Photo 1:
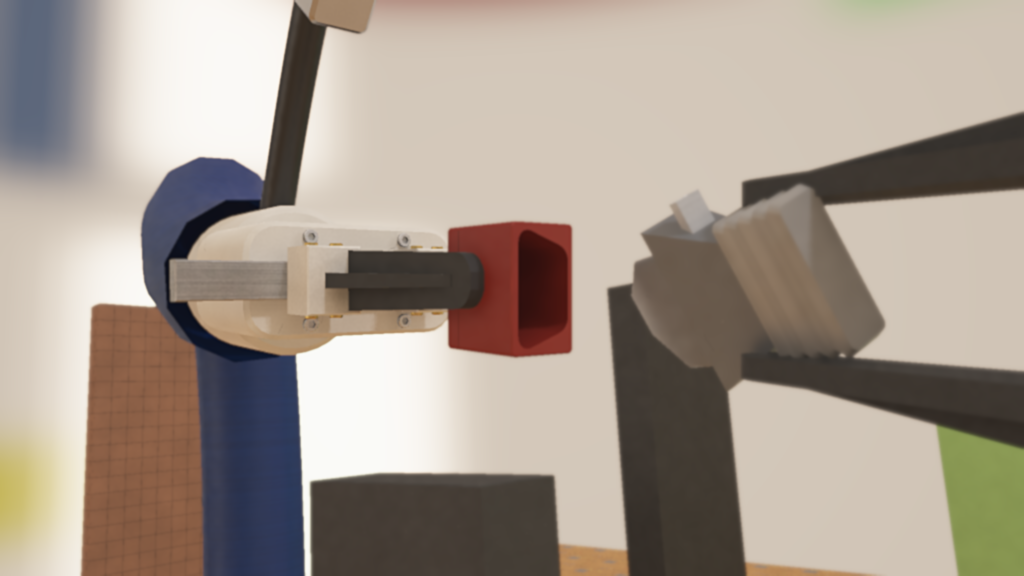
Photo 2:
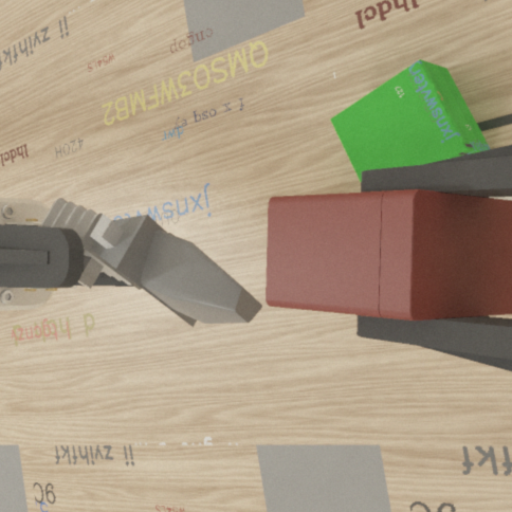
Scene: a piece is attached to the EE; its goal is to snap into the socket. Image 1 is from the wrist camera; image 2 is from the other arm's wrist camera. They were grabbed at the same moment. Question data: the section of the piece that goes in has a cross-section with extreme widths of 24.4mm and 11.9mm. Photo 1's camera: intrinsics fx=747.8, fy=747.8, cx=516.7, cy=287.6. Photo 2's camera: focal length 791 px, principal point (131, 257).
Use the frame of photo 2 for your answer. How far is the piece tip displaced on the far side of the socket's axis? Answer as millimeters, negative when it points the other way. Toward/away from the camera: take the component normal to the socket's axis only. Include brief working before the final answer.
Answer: Photo 2: tip at (247, 307), socket at (324, 252)
Photo 1: tip at (650, 309), socket at (543, 289)
Let g be the gap along the axis, d the offset away from photo 2's camera, and s the offset downward in photo 2
s ≈ 11.3 mm
In photo 2 it looks 15.1 mm out along the axis: 0.78 g - 0.62 d + 0.03 s = 15.1
In photo 1 it looks 4.2 mm across the axis (down is positive): 1.0 d - 0.07 s = 4.2
Solving: g = 22.9 mm, d = 5.0 mm
Answer: 5.0

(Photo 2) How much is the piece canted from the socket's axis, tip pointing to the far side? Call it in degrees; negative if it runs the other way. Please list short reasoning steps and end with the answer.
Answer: Tip at (247, 307)
50 mm back along its center line: (86, 238)
If it were straight, that would be at (104, 292)
The difference has a component of 27.1 px to the near side
At about 3.25 px/mm, that's 27.1 / 3.25 = 8.3 mm
Its tail end leans asin(8.3 / 50) = 10° that way, so its tip points to the far side
Answer: 10

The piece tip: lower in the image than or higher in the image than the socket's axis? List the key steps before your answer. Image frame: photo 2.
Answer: Tip at (247, 307), socket at (324, 252)
Gap along the axis ≈ 22.7 mm
Pushed straight in, it lands at (338, 316)
Its miss has a component of 62.3 px toward the bottom of the picture
Scale that way ≈ 5.53 px/mm
Offset = 62.3 / 5.53 = 11.3 mm
Answer: Lower

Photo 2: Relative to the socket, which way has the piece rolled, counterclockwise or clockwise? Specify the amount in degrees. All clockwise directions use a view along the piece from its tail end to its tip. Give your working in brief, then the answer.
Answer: Across its tip, its midline runs from (241, 317) to (253, 296)
Matched to the socket, that would run from (244, 318) to (250, 295)
So it's rolled about 27° counterclockwise
Answer: Counterclockwise, 27 degrees

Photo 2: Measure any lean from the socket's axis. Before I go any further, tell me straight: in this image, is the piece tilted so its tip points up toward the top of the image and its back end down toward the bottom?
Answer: No

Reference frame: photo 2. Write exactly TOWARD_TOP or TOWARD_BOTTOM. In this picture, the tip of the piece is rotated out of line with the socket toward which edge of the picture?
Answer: TOWARD_BOTTOM
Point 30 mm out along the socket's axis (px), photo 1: (638, 290)
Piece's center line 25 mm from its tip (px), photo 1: (720, 294)
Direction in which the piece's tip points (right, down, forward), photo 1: [-0.35, 0.14, 0.92]
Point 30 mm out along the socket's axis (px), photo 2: (208, 250)
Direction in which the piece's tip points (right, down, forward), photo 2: [0.70, 0.30, -0.65]
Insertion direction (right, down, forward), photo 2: [0.61, 0.02, -0.79]
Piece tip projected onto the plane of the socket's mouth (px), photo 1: (580, 307)

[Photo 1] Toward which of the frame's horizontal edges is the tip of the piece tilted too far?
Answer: Toward the bottom edge

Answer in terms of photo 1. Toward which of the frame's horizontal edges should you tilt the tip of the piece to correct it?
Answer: Toward the top edge
